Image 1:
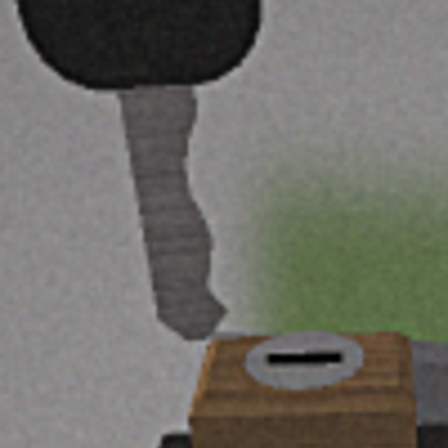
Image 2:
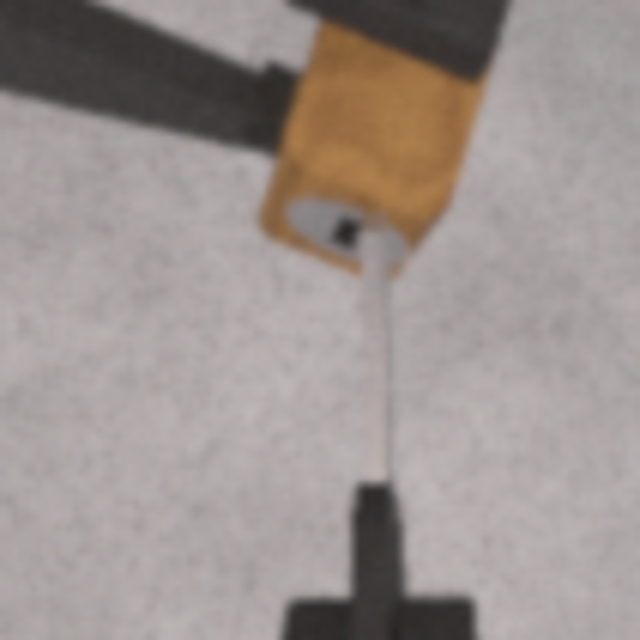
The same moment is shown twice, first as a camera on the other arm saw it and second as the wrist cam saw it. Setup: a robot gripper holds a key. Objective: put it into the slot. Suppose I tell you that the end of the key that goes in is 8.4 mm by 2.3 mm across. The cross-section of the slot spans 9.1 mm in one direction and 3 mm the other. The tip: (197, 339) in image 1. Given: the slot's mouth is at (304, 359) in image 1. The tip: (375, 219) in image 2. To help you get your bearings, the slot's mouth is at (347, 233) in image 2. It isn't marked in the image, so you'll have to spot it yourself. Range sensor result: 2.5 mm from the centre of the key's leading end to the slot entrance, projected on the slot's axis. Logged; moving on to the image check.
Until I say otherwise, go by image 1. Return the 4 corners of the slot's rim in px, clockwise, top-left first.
(267, 354), (342, 351), (342, 363), (265, 366)
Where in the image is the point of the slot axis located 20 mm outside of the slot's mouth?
(289, 195)
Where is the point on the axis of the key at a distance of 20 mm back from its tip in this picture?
(168, 164)
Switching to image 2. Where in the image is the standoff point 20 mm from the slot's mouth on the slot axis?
(295, 403)
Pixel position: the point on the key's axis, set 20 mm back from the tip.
(378, 414)
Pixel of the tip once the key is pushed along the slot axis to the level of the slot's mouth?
(382, 196)
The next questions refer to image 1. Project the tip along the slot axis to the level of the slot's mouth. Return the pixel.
(200, 357)
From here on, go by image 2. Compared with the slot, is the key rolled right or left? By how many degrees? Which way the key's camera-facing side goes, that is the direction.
left, 18°
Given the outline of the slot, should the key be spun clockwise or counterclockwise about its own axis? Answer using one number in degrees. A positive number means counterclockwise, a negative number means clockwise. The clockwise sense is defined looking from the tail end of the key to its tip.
-18
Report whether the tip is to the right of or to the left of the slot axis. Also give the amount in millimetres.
right, 2.3 mm
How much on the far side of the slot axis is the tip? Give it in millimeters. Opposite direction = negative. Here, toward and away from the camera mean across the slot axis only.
-12.6
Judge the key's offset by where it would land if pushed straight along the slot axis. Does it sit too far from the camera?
No.
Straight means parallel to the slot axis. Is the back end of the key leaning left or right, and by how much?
Right, 17°
